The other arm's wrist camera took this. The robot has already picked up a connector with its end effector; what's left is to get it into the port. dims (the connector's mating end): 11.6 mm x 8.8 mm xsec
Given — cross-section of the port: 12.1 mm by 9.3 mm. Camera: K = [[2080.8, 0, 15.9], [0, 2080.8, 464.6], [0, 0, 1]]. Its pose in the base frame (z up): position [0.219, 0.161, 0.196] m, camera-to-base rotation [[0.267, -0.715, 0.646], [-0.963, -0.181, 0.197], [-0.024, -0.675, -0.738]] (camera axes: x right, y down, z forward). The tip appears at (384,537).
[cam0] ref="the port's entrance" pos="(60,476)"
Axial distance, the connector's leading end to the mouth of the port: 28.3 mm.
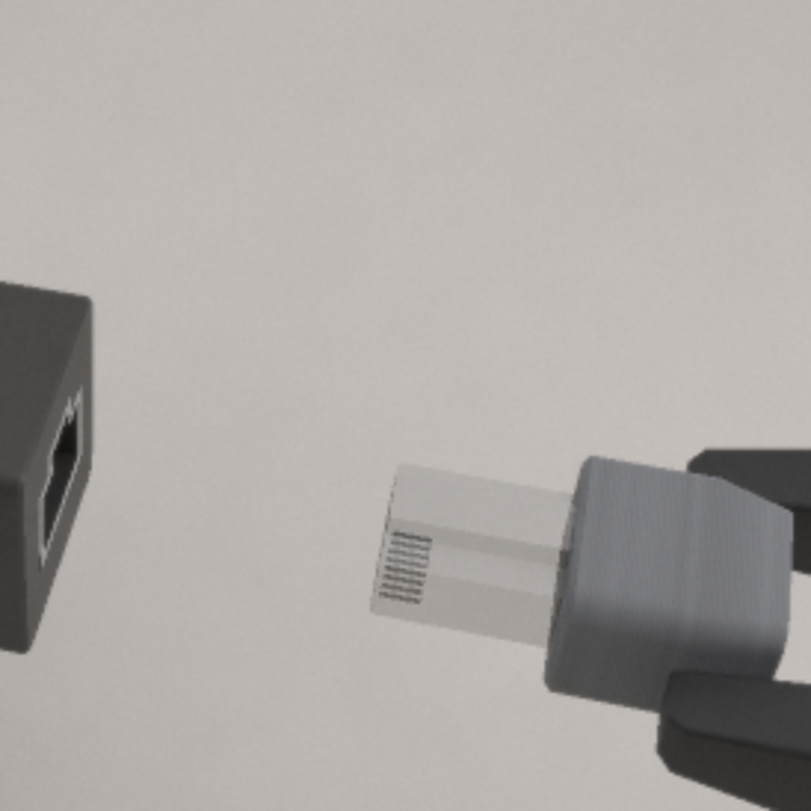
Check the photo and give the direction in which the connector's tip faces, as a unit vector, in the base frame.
[0.00, 1.00, 0.00]
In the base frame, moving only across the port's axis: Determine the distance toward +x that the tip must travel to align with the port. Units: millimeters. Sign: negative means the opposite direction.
-0.2
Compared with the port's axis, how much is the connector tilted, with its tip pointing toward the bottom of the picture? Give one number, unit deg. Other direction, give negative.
0
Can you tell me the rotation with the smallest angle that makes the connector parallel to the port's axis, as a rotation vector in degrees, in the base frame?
[0, 0, 0]
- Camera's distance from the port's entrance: 18.2 cm
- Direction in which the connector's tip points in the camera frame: [-0.96, -0.18, 0.20]
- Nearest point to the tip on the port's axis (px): (383,537)
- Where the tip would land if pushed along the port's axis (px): (61,476)
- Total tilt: 0°
